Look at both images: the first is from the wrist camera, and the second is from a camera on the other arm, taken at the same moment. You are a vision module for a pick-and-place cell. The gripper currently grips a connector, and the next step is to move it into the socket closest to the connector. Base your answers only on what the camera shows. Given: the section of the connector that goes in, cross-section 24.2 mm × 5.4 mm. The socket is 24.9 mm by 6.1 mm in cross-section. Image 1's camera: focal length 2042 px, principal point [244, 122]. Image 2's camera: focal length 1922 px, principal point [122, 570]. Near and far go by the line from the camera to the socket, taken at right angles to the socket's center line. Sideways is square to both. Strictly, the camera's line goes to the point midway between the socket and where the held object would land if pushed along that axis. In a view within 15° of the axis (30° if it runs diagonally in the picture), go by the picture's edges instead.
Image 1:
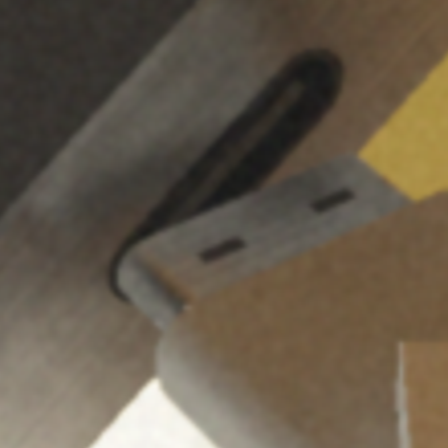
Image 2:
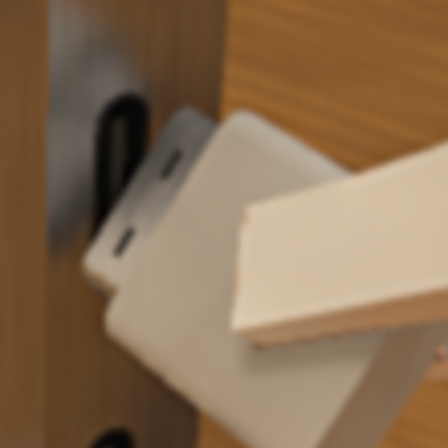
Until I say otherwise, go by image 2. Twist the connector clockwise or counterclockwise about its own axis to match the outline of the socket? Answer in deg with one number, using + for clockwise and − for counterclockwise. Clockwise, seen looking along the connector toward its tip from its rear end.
-36
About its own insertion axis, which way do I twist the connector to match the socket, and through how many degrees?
Counterclockwise, through 36 degrees.
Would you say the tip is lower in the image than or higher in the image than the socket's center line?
Higher
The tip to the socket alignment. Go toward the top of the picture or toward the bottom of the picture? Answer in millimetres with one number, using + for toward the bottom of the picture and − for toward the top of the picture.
1.4
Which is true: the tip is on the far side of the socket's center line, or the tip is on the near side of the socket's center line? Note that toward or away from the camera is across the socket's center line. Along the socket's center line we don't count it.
Near side
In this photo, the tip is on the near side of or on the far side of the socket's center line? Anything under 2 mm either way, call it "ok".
ok
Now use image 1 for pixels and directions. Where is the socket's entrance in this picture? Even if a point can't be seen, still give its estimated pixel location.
[227, 176]
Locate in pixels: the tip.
[243, 221]
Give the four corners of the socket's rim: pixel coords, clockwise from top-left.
[310, 47], [344, 83], [145, 302], [106, 272]
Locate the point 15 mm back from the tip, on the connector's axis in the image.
[357, 321]
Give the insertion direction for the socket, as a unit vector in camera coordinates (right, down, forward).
[-0.56, -0.48, 0.67]
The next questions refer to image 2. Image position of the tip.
[141, 197]
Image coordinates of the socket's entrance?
[120, 197]
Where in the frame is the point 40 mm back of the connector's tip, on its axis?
[341, 339]
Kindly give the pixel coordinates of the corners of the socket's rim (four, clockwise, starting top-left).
[102, 106], [144, 97], [136, 282], [96, 292]
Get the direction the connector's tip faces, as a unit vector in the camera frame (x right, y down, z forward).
[-0.53, -0.51, 0.67]
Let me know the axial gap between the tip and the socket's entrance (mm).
4.6 mm
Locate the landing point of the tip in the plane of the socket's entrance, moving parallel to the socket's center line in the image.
[120, 183]
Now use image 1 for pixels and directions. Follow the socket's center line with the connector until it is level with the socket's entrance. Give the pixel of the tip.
[212, 192]
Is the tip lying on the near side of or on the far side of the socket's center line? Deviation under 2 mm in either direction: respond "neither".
neither
